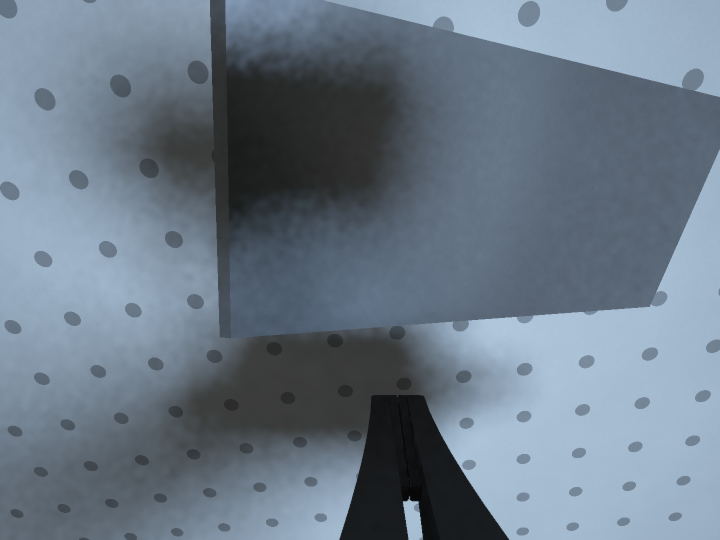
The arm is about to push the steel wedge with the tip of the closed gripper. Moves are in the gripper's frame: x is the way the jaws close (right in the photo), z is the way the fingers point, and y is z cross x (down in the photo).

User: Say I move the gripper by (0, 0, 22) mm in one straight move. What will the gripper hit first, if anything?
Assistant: The table

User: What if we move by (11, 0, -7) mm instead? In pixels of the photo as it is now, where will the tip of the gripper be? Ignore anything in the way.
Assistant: (443, 419)

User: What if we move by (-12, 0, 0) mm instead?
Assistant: (352, 399)

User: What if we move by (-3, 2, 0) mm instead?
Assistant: (386, 406)
